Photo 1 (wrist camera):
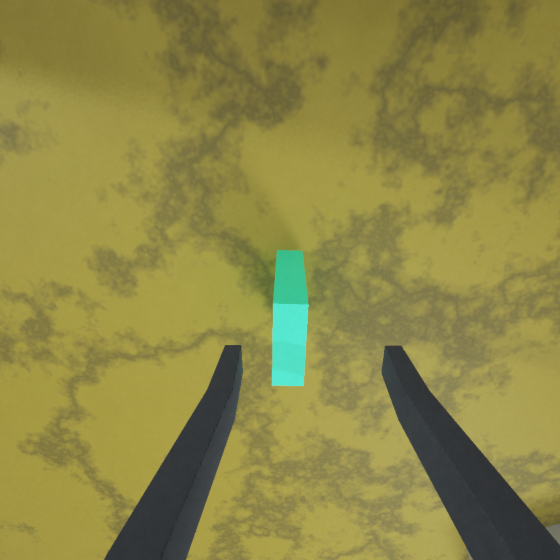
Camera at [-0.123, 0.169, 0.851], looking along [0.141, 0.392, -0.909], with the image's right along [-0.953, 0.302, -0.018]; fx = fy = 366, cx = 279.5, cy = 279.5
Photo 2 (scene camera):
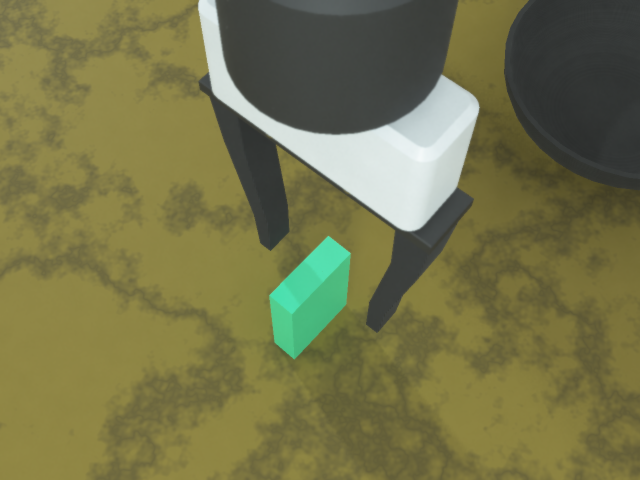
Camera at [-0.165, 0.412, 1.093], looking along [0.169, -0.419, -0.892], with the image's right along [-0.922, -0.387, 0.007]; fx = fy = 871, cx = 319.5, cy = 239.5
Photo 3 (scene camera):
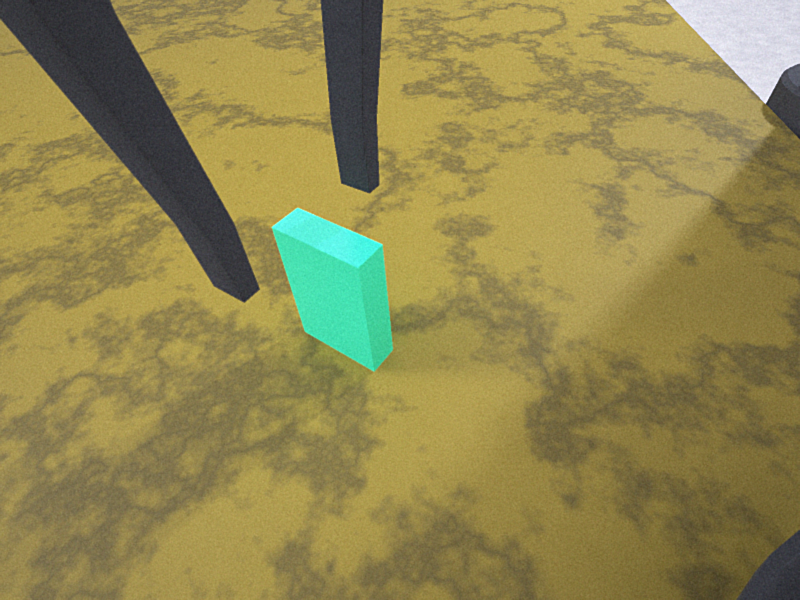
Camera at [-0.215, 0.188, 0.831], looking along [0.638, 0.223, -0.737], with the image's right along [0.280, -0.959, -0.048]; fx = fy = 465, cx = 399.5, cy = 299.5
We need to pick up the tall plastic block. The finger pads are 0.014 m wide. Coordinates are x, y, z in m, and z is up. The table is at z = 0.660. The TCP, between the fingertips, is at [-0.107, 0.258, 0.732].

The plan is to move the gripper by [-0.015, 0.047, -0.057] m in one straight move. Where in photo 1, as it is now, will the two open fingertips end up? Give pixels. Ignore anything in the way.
[304, 357] and [400, 357]

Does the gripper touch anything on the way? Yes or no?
Yes
